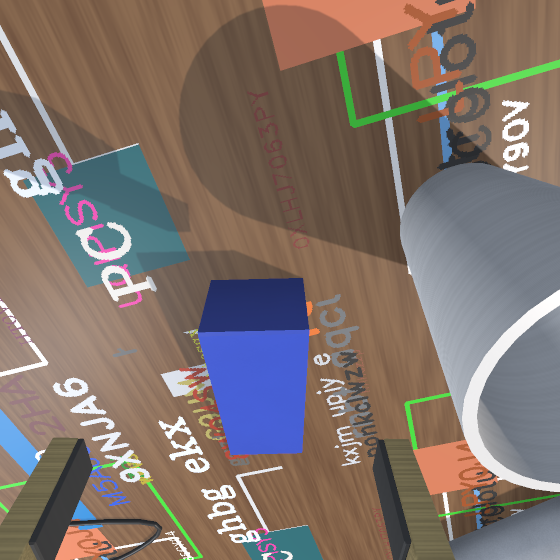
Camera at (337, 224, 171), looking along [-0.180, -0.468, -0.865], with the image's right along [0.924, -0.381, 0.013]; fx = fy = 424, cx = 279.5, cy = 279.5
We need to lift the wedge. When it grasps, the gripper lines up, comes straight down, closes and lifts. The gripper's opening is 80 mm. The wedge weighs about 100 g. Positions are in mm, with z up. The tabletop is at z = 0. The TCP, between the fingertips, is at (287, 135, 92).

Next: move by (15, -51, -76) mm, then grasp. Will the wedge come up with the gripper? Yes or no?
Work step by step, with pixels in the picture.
Open fingertips: (236, 374) and (401, 375)
Their height above the table: 17 mm
Way in: a finger hits the wedge at (216, 382).
Answer: No

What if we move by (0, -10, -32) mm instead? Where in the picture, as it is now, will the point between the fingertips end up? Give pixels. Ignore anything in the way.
(252, 393)

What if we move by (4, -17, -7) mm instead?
(270, 463)
